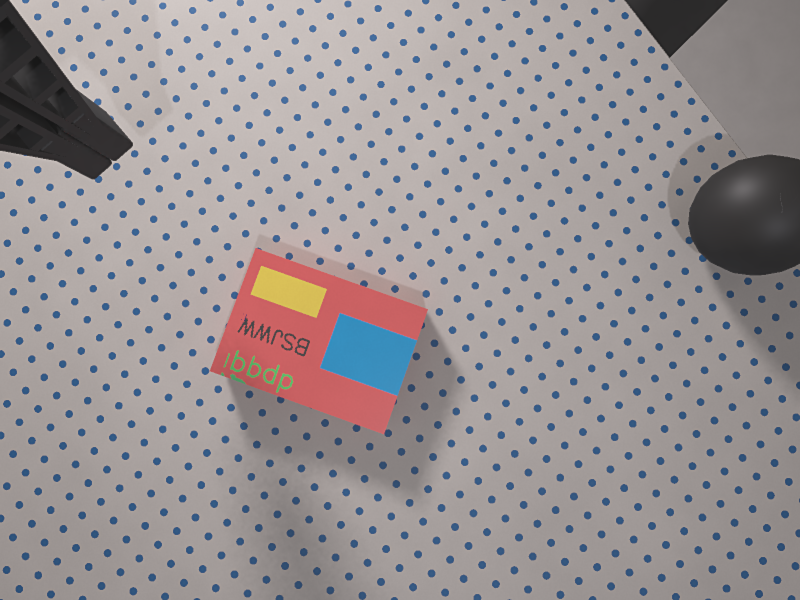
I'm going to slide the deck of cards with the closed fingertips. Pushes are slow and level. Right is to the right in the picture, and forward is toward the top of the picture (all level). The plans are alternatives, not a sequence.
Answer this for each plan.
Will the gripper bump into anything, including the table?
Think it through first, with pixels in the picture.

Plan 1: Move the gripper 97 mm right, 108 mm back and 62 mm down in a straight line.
Path of the gripper's tip: [99, 145] to [370, 409]
Height above the table: 65 mm to 3 mm
After 121 mm, a finger hits the deck of cards at [308, 341].
Answer: Yes

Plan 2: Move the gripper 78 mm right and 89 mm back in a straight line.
Path of the gripper's tip: [99, 145] to [305, 385]
Height above the table: 65 mm to 65 mm
Nothing is in the way.
Answer: No

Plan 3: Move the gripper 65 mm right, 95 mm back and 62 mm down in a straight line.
Path of the gripper's tip: [99, 145] to [304, 380]
Height above the table: 65 mm to 4 mm
After 100 mm, a finger hits the deck of cards at [256, 320].
Answer: Yes
